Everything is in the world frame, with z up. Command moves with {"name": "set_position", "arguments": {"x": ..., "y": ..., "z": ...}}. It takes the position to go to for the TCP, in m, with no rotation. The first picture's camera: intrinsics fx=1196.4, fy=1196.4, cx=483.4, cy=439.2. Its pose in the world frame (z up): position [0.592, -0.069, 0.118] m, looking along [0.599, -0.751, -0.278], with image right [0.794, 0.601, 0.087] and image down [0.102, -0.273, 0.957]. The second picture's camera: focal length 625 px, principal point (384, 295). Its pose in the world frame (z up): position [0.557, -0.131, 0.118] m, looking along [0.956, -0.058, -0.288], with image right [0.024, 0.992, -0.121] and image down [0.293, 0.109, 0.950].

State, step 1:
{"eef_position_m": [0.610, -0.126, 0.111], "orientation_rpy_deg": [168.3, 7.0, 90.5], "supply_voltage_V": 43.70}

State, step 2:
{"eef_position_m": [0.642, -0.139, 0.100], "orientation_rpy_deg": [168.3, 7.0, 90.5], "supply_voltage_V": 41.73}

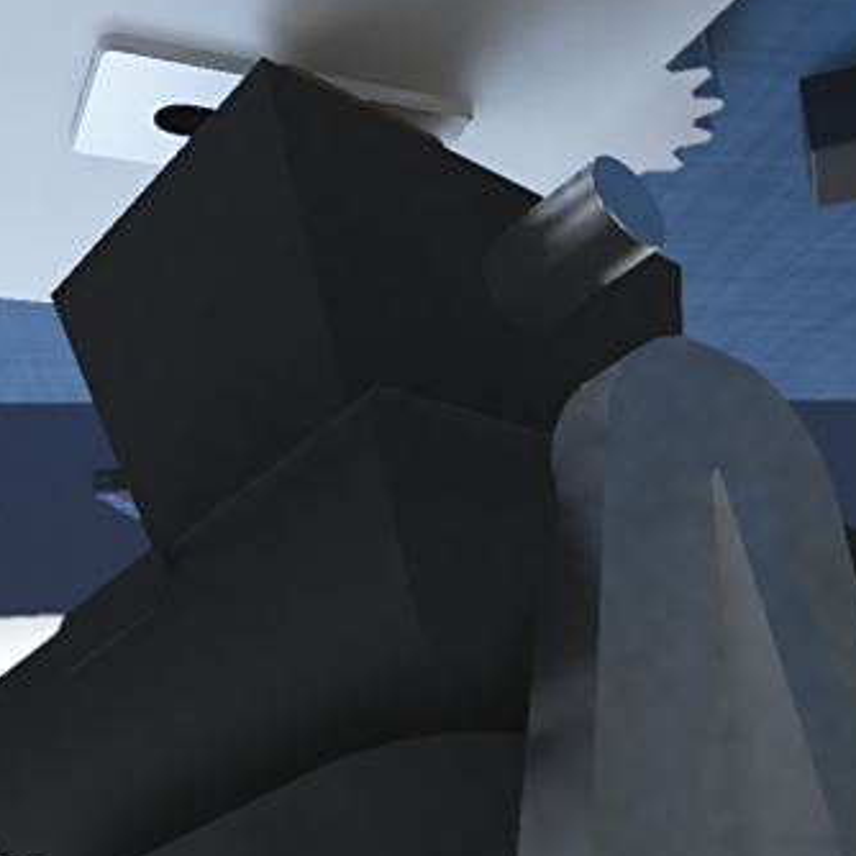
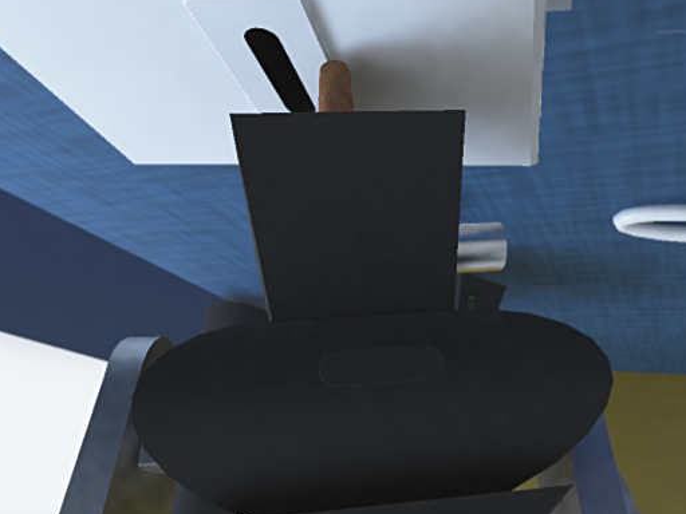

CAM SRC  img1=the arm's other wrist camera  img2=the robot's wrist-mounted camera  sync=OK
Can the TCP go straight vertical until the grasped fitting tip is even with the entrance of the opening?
{"name": "set_position", "arguments": {"x": 0.642, "y": -0.139, "z": 0.099}}
